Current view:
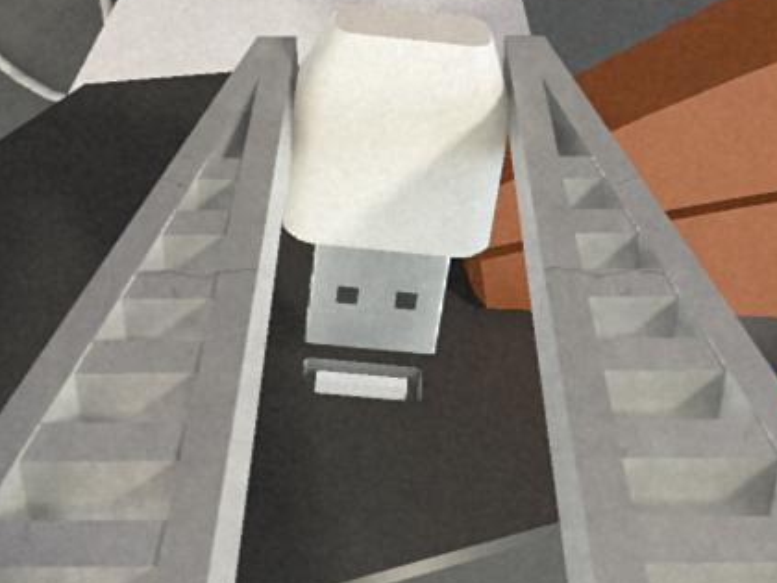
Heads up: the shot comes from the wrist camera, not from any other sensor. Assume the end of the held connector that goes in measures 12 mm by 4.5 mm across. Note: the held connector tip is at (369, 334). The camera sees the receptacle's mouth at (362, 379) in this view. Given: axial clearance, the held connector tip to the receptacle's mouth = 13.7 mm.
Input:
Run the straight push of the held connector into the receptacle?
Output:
No. Swing the held connector's rear end 2 degrees closer to the camera, pivoting on its tip. Shift the held connector 9.3 mm farther from the camera. Then push it straight in.

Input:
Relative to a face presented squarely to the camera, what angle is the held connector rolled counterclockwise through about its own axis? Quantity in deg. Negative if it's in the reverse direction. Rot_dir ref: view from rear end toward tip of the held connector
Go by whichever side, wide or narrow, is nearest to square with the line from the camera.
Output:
+4
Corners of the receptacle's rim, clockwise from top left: (305, 357), (421, 368), (422, 402), (301, 391)
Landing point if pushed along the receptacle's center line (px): (353, 447)
